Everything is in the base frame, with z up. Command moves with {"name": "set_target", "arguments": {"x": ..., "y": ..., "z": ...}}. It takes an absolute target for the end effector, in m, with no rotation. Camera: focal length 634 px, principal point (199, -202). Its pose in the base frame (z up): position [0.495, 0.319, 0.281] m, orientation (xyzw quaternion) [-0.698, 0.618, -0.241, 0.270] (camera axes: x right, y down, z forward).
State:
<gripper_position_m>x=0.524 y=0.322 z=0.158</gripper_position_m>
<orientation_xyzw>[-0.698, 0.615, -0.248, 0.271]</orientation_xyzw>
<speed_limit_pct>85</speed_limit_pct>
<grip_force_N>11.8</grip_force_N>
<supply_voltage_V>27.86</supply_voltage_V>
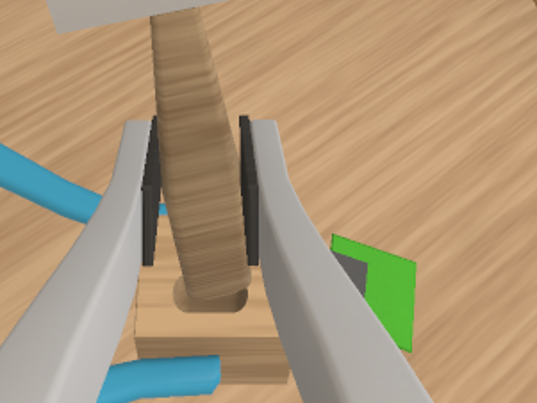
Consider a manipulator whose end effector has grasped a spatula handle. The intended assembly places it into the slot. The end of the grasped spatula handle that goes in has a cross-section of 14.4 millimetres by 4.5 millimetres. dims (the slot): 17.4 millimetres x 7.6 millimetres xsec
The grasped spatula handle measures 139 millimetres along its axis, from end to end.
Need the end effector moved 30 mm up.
{"name": "set_target", "arguments": {"x": 0.524, "y": 0.322, "z": 0.188}}

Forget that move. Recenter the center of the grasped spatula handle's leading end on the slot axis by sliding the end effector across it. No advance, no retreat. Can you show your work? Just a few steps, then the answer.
Now at x=0.524 y=0.322 z=0.158
Move by x=0.002 y=0.002 z=0.000
x: 0.524 + 0.002 = 0.526
y: 0.322 + 0.002 = 0.324
z: 0.158 + 0.000 = 0.158
So: {"name": "set_target", "arguments": {"x": 0.526, "y": 0.324, "z": 0.158}}

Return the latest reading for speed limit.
85%
